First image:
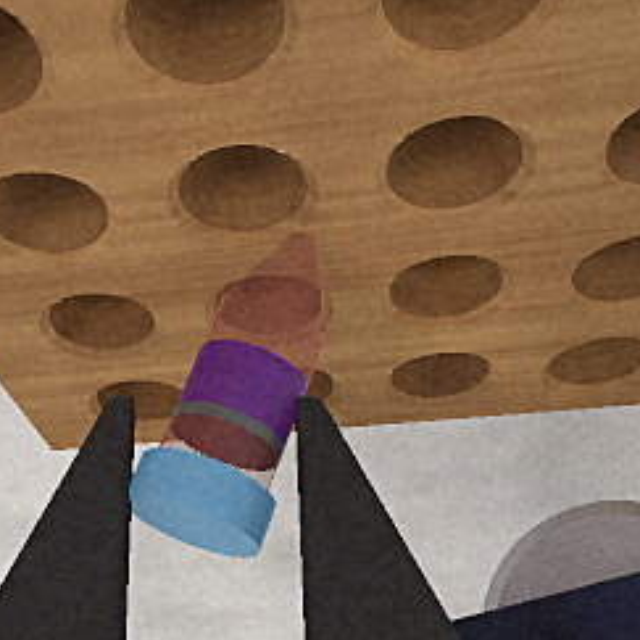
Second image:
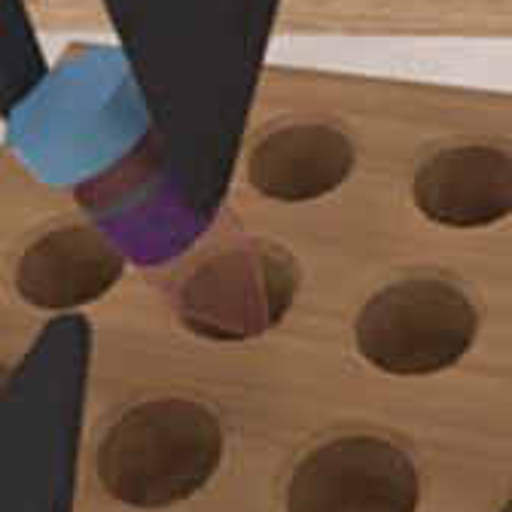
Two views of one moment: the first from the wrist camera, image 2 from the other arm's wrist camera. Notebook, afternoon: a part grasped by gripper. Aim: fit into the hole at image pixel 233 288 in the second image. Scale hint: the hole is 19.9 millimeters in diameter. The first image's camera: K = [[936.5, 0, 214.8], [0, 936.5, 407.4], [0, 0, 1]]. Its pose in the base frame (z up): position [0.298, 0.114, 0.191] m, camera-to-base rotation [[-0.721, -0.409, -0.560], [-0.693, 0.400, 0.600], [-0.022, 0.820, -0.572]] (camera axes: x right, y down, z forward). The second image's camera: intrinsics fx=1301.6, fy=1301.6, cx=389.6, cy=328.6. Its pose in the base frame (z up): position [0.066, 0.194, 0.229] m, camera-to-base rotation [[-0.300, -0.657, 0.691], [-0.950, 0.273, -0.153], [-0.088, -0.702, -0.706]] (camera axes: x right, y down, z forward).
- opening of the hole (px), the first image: (243, 199)
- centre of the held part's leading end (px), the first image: (304, 240)
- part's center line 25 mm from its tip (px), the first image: (251, 374)
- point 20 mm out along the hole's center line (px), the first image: (244, 308)
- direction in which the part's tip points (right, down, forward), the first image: [0.35, -0.86, 0.37]
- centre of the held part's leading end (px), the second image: (258, 327)
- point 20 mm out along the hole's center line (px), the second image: (204, 206)
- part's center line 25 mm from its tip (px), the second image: (169, 221)
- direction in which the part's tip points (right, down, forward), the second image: [0.46, 0.62, 0.63]
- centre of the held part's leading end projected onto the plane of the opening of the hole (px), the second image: (261, 337)
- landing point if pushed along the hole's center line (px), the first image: (303, 228)
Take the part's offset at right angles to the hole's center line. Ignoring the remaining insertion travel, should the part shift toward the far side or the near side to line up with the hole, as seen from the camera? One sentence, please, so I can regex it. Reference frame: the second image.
It should shift toward the far side.
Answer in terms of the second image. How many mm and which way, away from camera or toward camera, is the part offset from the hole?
12 mm toward the camera.
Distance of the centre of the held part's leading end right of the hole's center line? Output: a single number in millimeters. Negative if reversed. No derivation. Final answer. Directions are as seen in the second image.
2
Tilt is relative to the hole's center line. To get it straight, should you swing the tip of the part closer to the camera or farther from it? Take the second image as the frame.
farther
